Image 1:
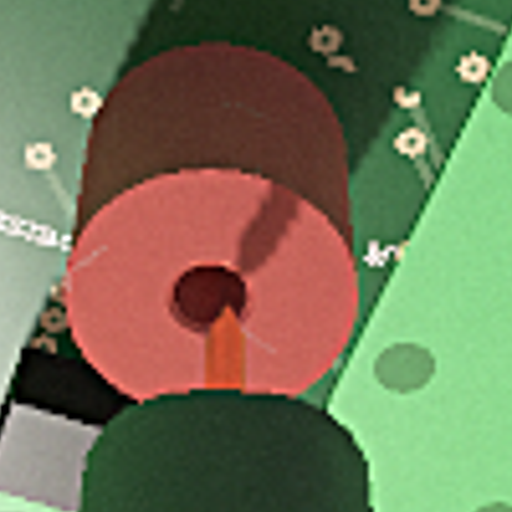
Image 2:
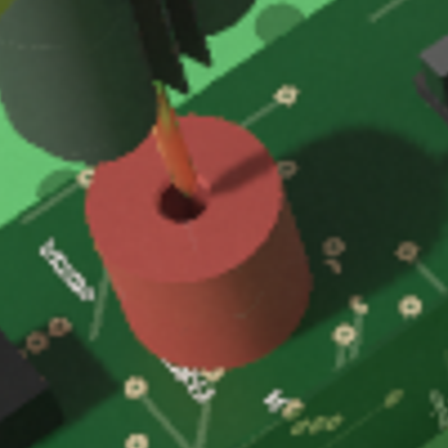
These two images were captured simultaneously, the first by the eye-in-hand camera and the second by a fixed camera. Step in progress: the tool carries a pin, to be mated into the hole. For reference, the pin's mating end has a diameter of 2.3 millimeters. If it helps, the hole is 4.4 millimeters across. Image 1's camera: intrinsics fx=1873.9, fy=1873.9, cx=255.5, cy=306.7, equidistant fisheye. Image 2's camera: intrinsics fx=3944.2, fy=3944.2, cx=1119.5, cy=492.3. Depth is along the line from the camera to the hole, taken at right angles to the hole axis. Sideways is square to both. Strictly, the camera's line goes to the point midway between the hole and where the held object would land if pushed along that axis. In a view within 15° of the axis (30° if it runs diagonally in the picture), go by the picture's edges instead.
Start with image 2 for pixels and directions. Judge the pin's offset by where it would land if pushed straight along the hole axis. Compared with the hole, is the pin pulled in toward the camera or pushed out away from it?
Pulled in
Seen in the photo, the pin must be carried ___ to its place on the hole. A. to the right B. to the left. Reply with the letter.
B
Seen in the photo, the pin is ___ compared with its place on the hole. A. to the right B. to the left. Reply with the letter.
A
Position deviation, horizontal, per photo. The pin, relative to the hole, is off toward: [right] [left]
Right
